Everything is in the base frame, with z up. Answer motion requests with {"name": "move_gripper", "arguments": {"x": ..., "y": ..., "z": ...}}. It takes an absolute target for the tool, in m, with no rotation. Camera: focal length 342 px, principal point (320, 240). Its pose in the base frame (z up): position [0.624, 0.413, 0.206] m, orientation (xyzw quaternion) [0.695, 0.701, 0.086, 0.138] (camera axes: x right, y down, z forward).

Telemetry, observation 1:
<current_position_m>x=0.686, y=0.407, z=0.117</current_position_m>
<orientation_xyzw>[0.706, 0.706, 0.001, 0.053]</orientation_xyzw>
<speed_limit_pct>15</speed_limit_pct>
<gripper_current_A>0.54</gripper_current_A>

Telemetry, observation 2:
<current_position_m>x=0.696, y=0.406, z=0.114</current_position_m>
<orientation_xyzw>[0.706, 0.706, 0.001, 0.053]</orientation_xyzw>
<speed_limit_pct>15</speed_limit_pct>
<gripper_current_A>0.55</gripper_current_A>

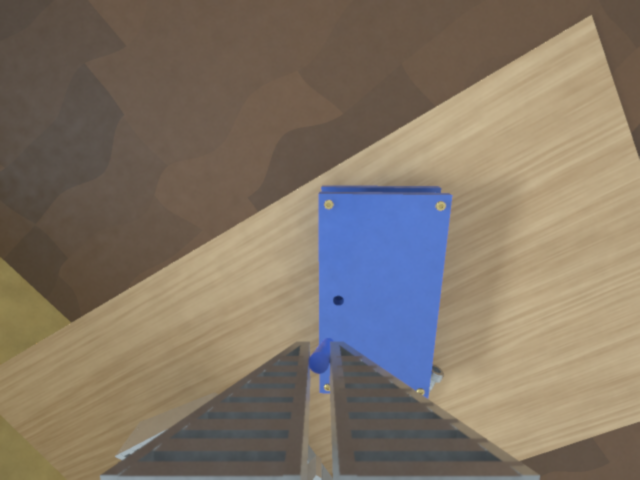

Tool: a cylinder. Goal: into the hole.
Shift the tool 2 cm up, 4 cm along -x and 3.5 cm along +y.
{"name": "move_gripper", "arguments": {"x": 0.656, "y": 0.441, "z": 0.134}}
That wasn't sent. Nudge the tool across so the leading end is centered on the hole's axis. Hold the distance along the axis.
{"name": "move_gripper", "arguments": {"x": 0.698, "y": 0.410, "z": 0.114}}
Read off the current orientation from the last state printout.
[0.706, 0.706, 0.001, 0.053]
